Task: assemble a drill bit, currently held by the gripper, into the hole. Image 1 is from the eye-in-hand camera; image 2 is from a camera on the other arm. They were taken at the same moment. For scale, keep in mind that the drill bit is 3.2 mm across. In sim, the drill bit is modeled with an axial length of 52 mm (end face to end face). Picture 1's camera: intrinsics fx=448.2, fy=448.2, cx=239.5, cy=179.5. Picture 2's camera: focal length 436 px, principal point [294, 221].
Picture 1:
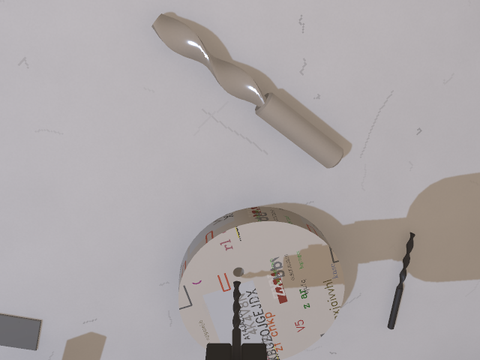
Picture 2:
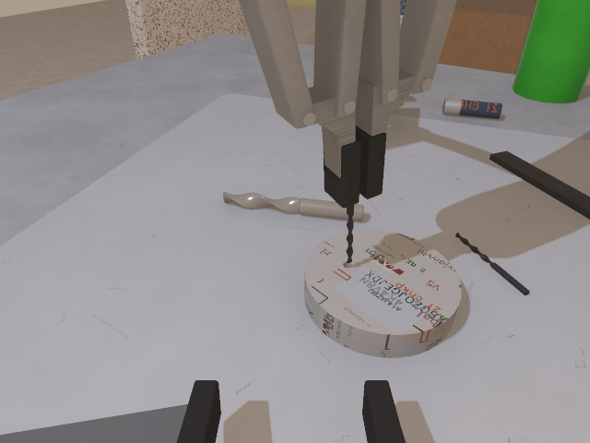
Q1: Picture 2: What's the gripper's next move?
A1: Tilt the drill bit's tail end 3.6 degrees right and 4.8 degrees farther from the camera, pivoting on its leading end. Shift the drill bit 2.4 mm farther from the camera. Then push it straight in.
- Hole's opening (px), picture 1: [238, 272]
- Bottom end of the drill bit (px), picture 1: [237, 282]
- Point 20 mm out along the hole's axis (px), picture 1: [244, 301]
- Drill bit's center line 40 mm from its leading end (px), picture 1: [236, 354]
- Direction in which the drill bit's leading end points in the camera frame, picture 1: [0.00, -0.38, 0.93]
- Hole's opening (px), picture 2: [347, 264]
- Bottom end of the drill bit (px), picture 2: [349, 261]
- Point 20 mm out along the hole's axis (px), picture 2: [351, 231]
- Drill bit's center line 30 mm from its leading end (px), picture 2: [350, 211]
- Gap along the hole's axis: 4.1 mm
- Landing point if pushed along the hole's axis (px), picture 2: [348, 268]
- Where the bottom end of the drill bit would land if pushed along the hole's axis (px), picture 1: [236, 276]
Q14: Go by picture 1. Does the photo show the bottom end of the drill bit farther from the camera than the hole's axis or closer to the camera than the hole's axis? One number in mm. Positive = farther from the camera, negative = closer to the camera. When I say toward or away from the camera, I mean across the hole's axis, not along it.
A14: 2.0
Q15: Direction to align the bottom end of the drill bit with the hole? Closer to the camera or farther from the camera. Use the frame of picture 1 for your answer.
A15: Closer
